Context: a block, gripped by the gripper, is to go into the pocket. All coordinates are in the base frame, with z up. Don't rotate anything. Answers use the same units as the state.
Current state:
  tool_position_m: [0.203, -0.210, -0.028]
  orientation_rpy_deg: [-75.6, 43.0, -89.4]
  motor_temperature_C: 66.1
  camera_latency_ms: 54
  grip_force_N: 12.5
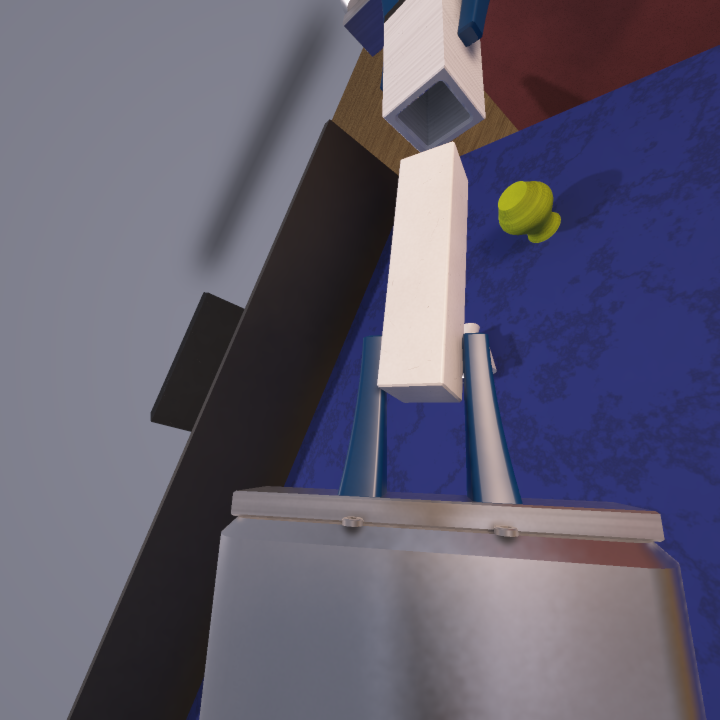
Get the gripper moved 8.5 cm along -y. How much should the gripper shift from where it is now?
[0.000, -0.085, 0.000]
